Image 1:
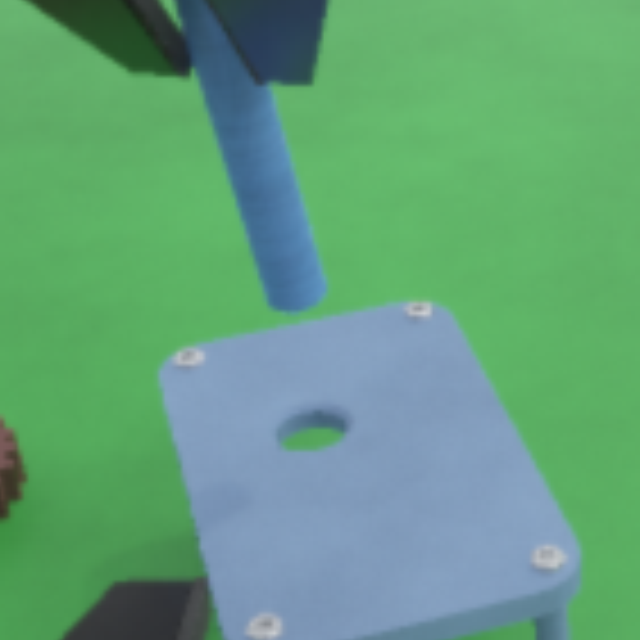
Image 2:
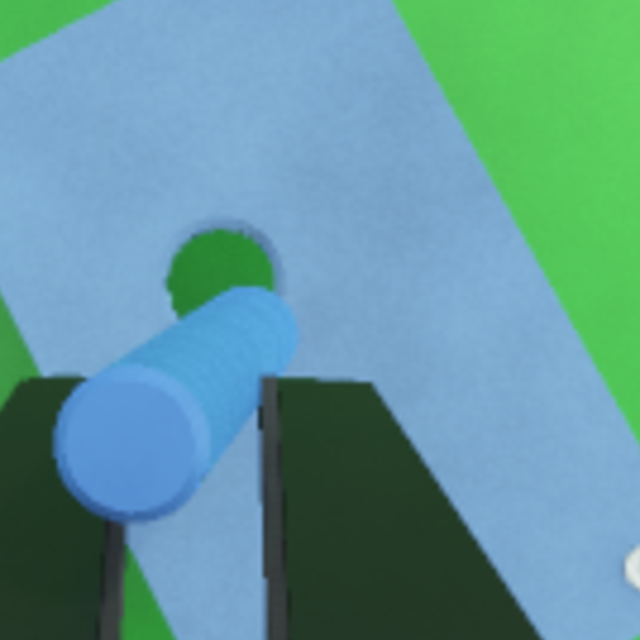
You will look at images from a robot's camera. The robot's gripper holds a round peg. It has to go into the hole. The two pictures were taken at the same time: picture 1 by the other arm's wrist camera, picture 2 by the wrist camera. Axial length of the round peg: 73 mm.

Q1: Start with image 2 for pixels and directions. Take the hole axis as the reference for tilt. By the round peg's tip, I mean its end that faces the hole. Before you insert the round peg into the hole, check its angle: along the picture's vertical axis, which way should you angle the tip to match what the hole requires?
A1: Down

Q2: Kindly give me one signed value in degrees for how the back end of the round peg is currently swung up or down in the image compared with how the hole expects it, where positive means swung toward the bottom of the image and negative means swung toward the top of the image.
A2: +7°

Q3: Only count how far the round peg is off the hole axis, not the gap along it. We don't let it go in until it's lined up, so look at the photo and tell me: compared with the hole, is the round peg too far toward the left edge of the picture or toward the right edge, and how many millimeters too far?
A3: Toward the right edge, 4 mm

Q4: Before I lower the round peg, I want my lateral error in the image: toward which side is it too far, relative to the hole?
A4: The right.

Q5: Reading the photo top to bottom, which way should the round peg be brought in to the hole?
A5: Toward the top

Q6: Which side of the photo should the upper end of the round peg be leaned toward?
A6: The right.

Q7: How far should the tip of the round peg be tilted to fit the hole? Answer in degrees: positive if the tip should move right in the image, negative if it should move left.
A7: -4°

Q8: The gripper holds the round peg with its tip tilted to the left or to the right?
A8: The tip is tilted to the right.
